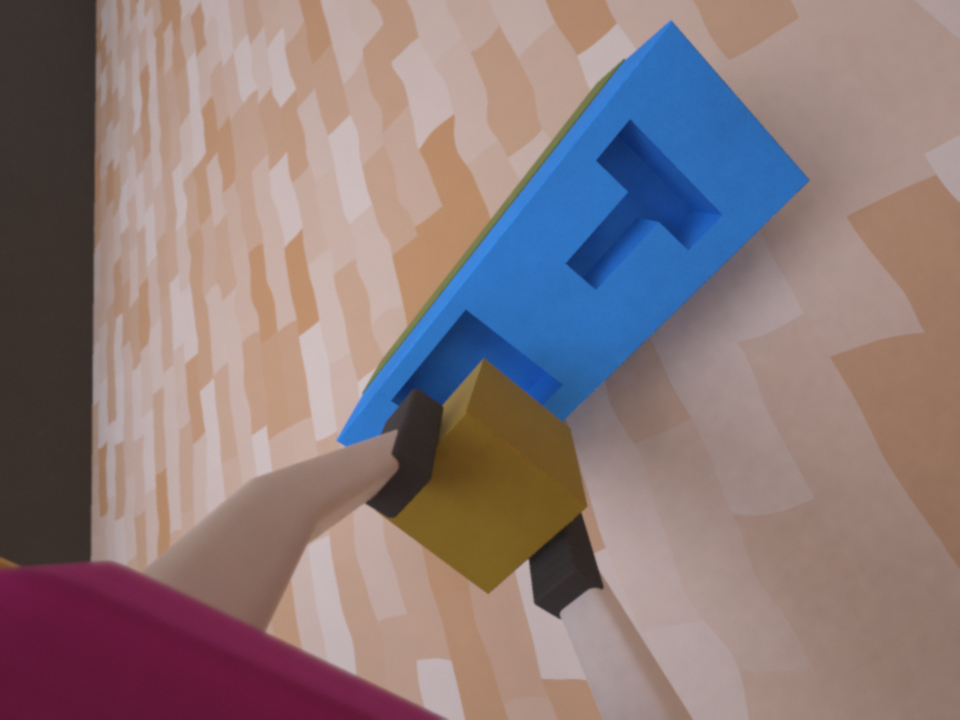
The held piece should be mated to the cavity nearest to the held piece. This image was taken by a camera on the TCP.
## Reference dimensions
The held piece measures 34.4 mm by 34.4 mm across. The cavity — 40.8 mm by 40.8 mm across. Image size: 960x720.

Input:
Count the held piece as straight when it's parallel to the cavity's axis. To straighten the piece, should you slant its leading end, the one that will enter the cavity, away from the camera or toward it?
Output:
toward

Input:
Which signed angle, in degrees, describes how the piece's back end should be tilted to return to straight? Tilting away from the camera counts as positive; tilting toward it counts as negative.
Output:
+6°

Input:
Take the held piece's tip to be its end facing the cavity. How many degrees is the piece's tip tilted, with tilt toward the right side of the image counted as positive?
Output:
6°

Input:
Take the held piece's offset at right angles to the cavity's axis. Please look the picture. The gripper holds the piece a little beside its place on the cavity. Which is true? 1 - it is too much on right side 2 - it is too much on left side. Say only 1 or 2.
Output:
1

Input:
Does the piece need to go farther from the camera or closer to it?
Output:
Closer to the camera, by 7.6 mm.
